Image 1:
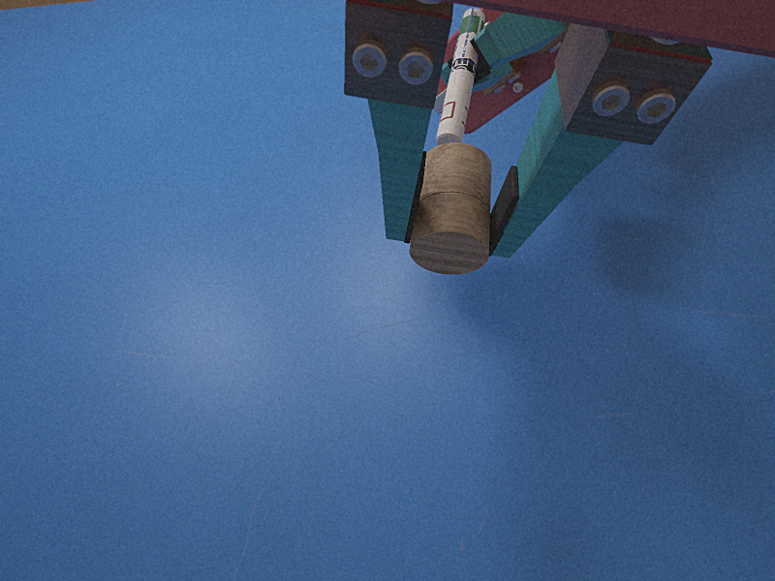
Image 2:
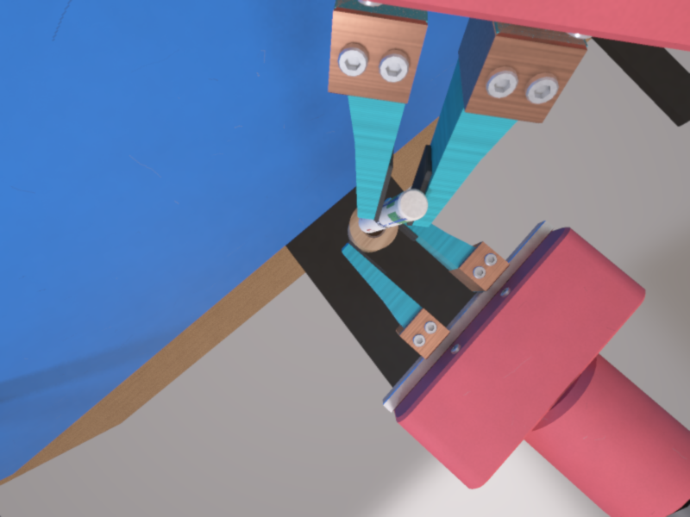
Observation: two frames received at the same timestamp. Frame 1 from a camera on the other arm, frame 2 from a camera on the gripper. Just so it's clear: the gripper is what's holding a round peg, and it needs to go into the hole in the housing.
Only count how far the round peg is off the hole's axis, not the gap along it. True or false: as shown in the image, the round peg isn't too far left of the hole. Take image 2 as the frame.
False
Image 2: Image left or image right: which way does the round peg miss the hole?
Image left
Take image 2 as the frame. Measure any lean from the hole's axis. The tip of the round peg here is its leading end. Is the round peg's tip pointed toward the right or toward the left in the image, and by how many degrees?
Toward the left, 7.8°
